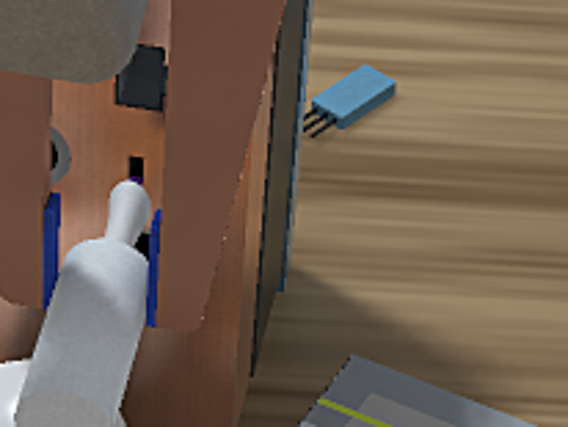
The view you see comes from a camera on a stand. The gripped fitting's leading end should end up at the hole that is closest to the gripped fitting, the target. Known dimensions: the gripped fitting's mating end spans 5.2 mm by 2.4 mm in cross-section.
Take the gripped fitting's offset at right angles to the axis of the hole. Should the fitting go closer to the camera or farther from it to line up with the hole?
Farther
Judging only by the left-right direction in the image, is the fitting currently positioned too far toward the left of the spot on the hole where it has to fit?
No
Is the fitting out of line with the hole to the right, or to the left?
right
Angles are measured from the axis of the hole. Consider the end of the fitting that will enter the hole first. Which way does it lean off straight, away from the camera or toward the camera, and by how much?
Toward the camera, 2.7°
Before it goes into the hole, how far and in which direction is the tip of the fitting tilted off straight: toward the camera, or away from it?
2.7° toward the camera
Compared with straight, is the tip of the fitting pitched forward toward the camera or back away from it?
The tip is pitched forward toward the camera.
